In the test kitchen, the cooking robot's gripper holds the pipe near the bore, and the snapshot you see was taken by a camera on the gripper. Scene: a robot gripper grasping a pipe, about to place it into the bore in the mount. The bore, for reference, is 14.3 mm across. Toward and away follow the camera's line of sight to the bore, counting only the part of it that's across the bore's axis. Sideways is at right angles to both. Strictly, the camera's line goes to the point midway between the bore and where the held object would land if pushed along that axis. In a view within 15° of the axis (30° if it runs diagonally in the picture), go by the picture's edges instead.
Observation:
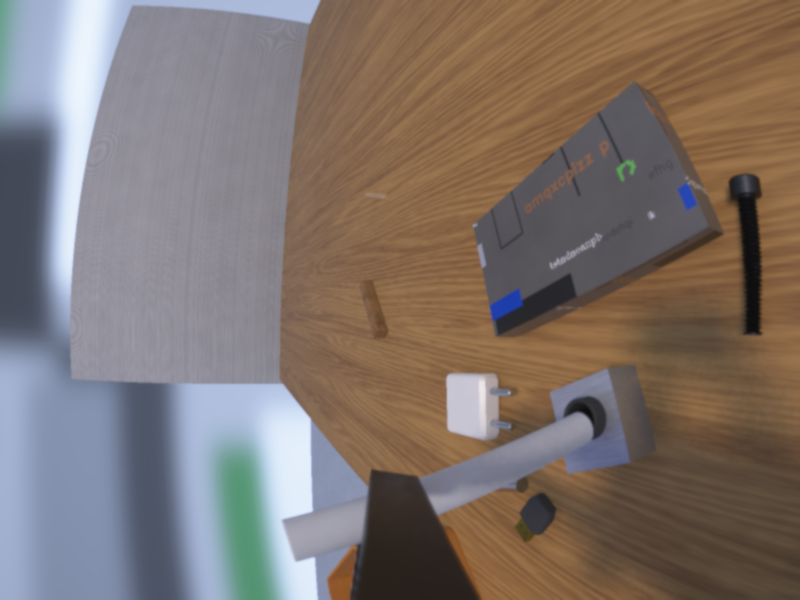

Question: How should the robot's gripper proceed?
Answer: Tilt the pipe's tail end 9.8° up in the image and 5.0° closer to the camera, pivoting on its tip. Move the pipe 3.1 mm up in the image and 2.2 mm farther from the camera. Then push it straight in.

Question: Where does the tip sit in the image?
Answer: [580, 428]

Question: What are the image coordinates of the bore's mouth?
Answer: [578, 420]

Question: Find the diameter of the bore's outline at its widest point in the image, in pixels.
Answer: 35

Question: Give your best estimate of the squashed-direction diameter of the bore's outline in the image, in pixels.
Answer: 26

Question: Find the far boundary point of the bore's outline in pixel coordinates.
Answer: [566, 423]

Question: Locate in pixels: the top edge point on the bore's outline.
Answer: [575, 403]

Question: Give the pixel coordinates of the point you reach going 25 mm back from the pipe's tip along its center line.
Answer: [533, 451]

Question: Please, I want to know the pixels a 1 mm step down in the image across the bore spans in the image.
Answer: 2.5

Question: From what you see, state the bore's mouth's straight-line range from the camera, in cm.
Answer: 16.9 cm

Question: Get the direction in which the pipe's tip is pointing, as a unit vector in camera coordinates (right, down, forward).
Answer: [0.90, -0.15, 0.41]

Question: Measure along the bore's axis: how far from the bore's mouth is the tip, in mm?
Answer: 2.5 mm

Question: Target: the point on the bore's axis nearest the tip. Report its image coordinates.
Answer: [574, 421]

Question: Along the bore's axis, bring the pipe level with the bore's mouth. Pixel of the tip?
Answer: [584, 427]
